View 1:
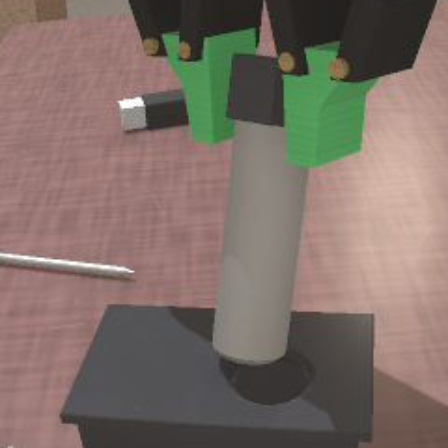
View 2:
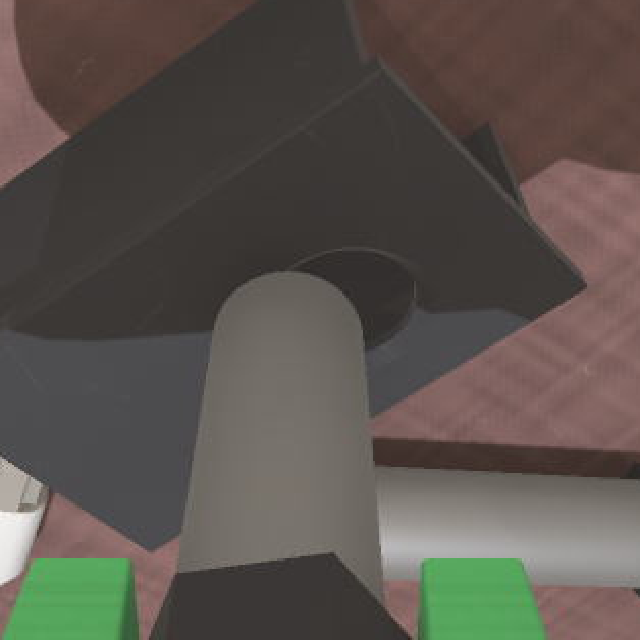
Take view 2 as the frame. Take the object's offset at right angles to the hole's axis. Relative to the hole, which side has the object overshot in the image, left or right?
Left
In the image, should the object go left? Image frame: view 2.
No
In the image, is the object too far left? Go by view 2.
Yes
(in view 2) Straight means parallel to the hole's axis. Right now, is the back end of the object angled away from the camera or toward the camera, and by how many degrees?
Toward the camera, 19.5 degrees
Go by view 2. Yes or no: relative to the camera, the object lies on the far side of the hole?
No
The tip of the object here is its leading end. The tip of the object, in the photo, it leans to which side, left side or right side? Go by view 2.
right
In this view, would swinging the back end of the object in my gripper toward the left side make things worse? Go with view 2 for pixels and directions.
Yes
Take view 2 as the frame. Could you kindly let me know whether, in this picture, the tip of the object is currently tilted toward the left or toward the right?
The tip is tilted toward the right.
